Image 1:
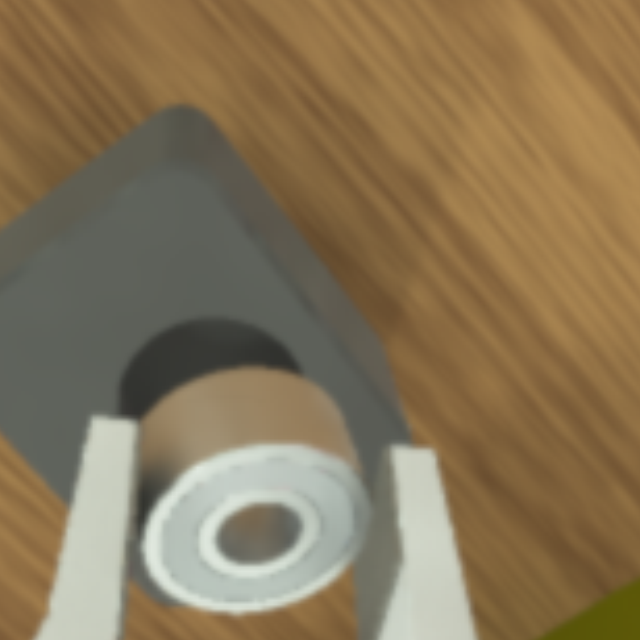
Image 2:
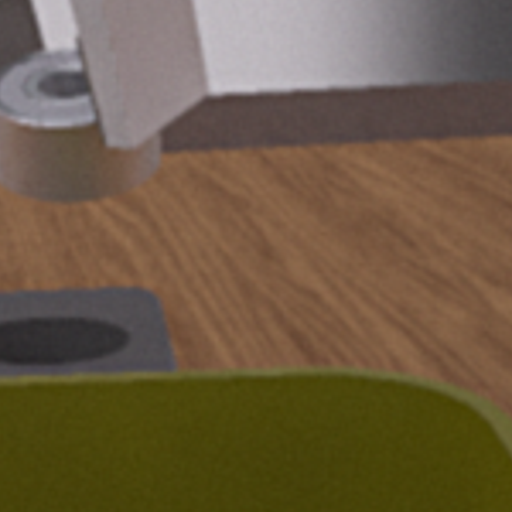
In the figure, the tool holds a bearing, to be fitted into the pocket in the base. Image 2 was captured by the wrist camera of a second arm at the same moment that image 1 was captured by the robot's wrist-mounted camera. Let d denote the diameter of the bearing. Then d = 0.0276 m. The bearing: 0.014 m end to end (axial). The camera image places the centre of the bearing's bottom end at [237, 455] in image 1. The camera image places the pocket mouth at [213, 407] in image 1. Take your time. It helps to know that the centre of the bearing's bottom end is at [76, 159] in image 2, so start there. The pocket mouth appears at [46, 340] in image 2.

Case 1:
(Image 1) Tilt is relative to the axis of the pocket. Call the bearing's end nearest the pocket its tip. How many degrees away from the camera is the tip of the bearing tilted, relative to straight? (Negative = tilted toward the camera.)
-16°
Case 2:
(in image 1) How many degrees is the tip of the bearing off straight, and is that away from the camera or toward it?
16°, toward the camera
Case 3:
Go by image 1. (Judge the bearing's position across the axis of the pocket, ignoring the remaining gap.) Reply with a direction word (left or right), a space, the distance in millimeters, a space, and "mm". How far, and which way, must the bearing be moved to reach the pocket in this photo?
left 3 mm
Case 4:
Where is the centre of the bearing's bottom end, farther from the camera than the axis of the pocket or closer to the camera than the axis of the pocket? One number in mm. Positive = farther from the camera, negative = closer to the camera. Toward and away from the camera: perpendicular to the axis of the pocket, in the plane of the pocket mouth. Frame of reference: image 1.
-7
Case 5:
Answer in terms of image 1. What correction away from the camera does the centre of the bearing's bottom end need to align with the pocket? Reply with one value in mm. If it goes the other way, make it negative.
7
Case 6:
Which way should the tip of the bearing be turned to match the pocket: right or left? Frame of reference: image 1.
Right
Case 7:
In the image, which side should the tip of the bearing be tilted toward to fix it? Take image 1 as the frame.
Right
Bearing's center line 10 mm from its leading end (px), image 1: [252, 512]
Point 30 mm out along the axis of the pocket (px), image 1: [216, 508]
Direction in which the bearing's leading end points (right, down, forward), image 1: [-0.19, -0.61, 0.77]
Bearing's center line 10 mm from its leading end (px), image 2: [71, 104]
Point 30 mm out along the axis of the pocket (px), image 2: [37, 160]
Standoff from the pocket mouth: 29 mm
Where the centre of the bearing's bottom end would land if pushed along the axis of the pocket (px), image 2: [83, 332]
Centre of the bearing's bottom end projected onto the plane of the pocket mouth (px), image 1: [231, 363]
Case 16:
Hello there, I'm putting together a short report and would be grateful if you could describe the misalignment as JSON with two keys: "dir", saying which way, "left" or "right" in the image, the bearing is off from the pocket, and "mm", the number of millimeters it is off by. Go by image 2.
{"dir": "right", "mm": 6}
